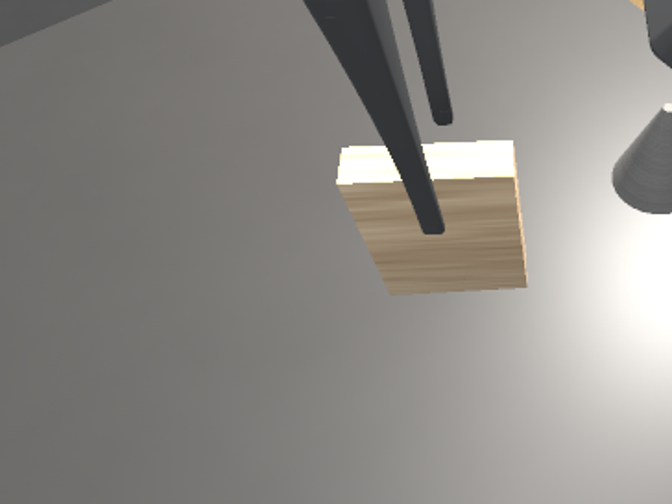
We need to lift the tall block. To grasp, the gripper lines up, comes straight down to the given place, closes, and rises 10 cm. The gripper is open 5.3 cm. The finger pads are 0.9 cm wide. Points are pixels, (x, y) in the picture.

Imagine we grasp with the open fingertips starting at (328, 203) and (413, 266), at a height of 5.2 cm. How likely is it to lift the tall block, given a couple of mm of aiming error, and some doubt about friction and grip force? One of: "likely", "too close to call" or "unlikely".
unlikely
